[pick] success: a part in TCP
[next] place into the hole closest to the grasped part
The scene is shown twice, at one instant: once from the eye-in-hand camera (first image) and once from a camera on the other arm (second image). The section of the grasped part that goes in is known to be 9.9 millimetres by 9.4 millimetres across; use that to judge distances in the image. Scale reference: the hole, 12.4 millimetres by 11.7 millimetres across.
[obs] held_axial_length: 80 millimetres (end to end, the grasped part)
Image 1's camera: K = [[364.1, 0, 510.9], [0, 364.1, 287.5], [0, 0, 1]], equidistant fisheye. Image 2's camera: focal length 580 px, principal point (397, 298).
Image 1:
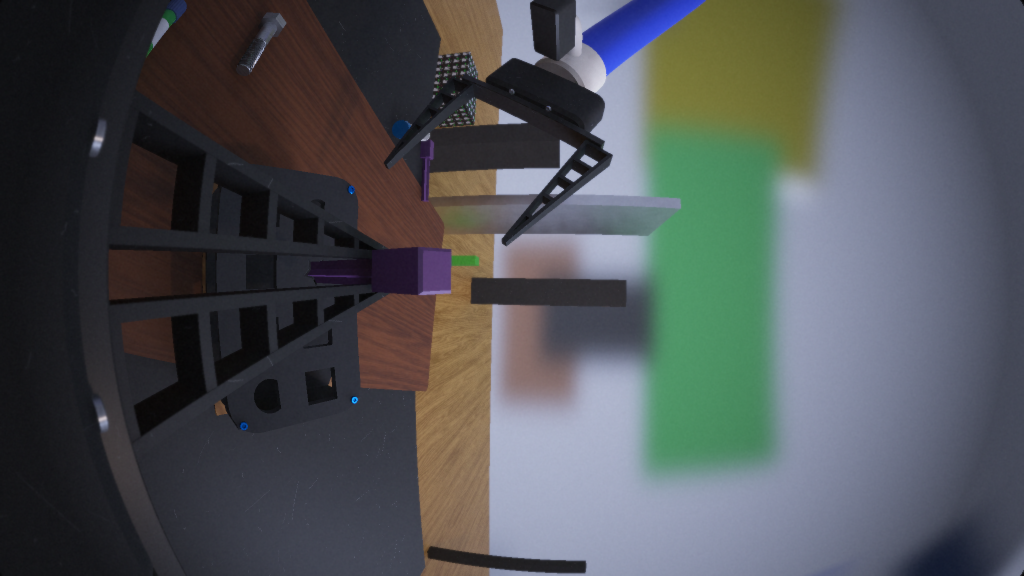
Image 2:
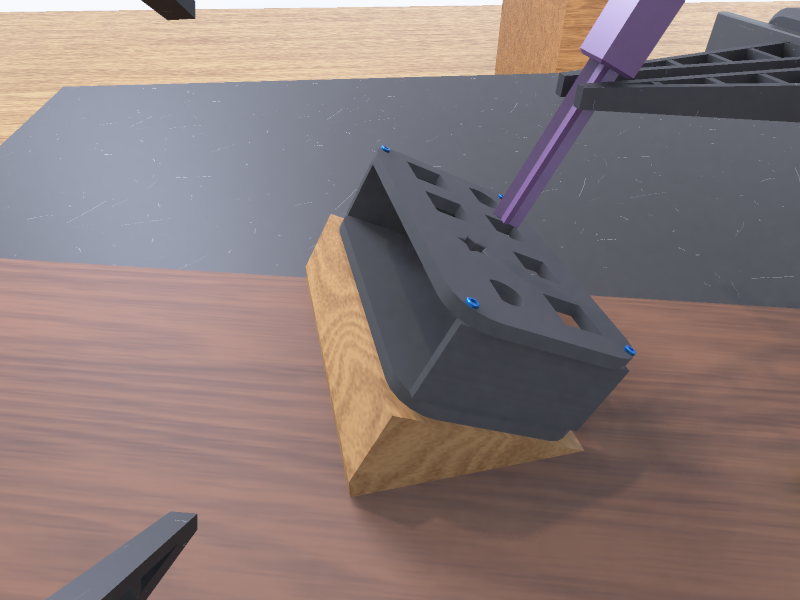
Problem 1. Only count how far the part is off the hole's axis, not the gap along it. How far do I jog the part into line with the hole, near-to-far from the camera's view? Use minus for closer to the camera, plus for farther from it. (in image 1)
+6 mm
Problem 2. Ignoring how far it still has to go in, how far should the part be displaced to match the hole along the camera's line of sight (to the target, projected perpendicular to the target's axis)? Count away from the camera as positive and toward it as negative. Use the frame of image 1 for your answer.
+6 mm
